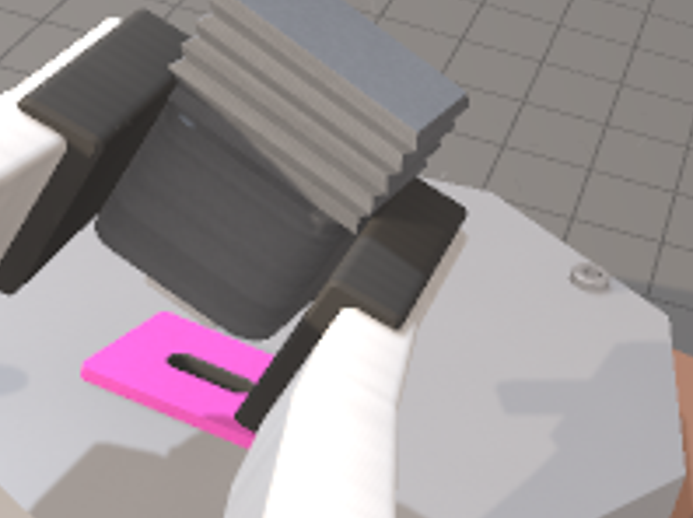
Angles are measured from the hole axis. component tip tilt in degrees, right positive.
-15
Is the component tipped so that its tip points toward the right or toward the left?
Its tip points toward the left.
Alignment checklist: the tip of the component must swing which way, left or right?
right
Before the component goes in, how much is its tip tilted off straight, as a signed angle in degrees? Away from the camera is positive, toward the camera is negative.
+9°
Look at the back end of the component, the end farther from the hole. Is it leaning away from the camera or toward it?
Toward it
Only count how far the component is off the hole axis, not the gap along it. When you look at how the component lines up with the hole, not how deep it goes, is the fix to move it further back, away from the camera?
Yes
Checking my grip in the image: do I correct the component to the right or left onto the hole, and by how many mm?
Right, 4.2 mm
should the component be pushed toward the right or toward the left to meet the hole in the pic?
toward the right
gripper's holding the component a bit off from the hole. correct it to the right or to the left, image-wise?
to the right
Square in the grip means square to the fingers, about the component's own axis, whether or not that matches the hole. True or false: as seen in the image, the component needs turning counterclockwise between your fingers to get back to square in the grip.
True
